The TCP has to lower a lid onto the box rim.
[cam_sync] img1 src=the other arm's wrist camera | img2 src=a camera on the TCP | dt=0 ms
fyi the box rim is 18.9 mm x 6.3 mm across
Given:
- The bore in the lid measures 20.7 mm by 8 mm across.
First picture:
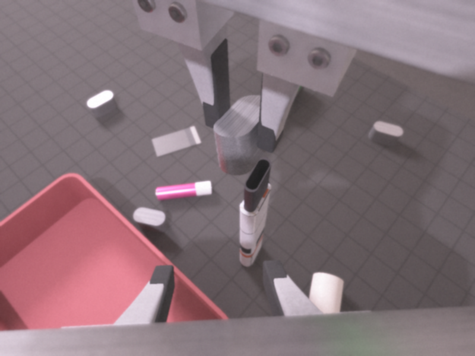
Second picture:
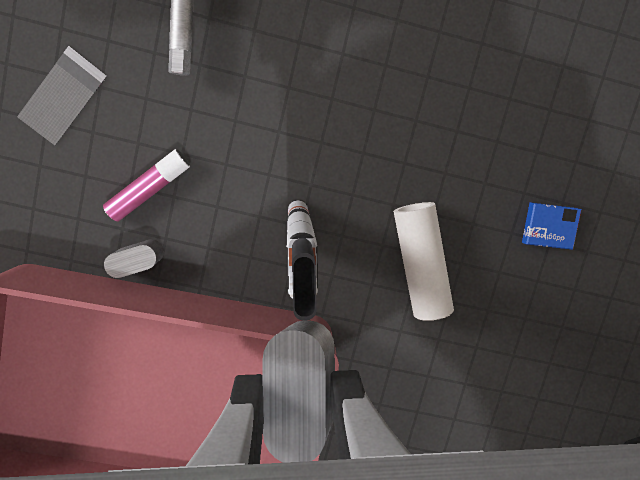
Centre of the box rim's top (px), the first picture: x=257, y=174
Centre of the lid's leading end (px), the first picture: x=246, y=152
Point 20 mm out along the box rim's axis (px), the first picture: x=260, y=147
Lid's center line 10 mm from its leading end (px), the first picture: x=244, y=127
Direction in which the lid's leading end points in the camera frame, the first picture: [0.09, 0.73, 0.68]
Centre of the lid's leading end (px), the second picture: x=307, y=377
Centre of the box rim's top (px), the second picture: x=304, y=287
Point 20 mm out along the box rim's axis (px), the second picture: x=306, y=311
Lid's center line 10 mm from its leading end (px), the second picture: x=298, y=390
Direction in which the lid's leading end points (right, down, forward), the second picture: [0.14, 0.04, 0.99]
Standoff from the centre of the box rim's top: 30.8 mm
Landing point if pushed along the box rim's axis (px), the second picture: x=304, y=326
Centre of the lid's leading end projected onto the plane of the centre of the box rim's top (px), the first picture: x=245, y=193
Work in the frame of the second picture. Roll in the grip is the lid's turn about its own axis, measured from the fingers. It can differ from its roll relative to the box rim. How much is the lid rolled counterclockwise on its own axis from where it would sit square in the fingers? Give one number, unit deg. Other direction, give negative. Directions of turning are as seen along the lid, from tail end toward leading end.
-1
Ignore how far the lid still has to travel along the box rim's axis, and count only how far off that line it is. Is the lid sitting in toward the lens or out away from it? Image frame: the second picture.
out
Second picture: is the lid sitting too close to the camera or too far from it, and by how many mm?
too far from the camera, 11.2 mm
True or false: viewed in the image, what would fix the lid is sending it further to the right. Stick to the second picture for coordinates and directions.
True
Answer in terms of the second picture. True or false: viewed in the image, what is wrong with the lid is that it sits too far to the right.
False
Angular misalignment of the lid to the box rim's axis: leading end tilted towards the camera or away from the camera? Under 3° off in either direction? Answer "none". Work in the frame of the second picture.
Away
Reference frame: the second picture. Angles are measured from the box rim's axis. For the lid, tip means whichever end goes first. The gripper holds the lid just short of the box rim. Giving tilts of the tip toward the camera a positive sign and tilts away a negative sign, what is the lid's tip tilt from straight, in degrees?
-13°
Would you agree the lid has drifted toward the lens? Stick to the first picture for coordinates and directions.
Yes
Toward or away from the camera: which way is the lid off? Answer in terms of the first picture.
Toward the camera
